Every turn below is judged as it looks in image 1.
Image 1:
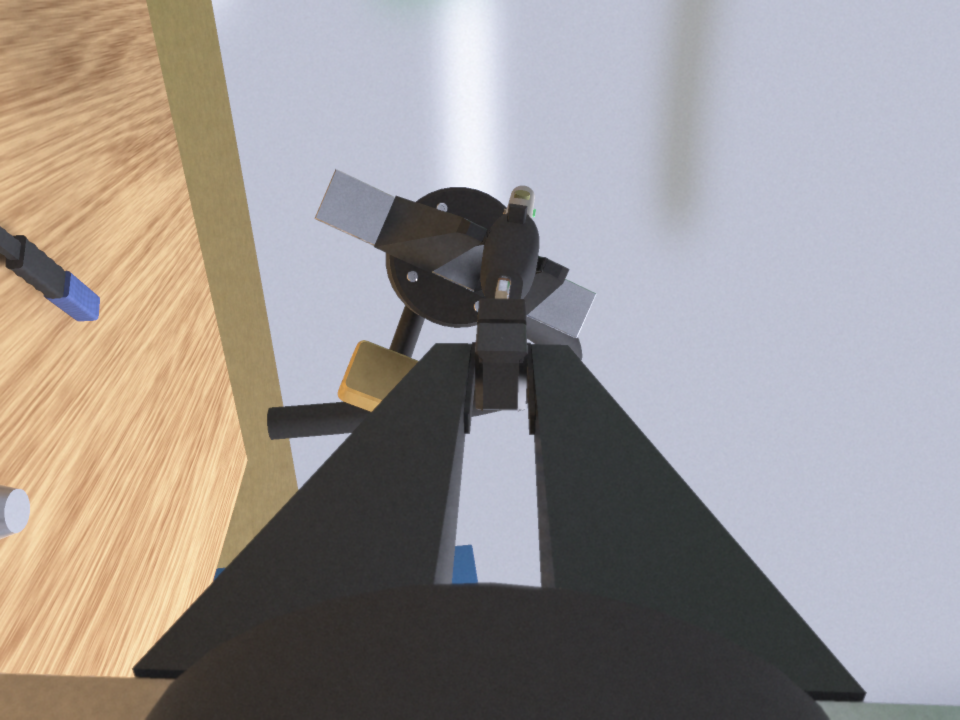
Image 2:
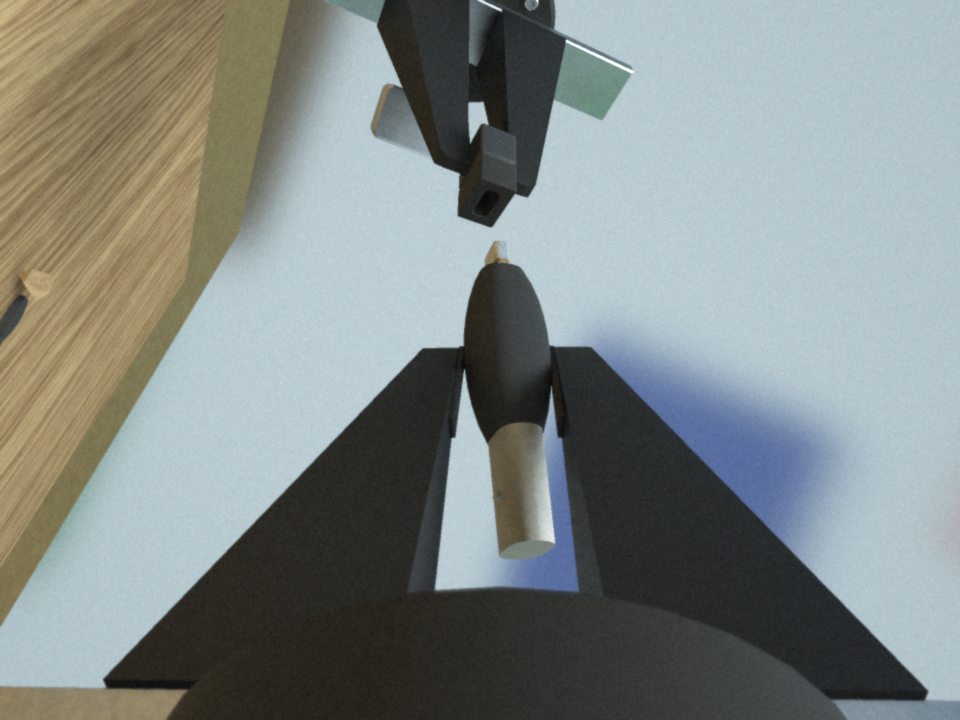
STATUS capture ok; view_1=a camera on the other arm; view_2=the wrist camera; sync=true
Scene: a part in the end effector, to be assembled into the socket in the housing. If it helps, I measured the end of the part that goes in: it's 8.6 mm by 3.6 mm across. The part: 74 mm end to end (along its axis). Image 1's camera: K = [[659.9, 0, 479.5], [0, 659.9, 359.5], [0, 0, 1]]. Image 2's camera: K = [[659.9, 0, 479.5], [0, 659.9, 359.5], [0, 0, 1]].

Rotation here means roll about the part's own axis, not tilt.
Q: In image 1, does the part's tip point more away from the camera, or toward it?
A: toward

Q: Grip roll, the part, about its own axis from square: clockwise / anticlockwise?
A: anticlockwise

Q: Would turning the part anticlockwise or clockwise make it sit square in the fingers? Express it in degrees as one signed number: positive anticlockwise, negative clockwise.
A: -21
